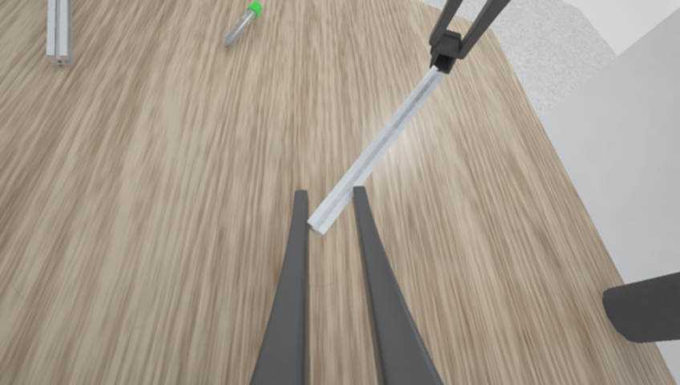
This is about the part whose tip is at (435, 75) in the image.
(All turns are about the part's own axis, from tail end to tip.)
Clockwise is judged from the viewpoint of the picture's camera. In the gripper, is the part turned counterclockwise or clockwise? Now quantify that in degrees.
20 degrees clockwise
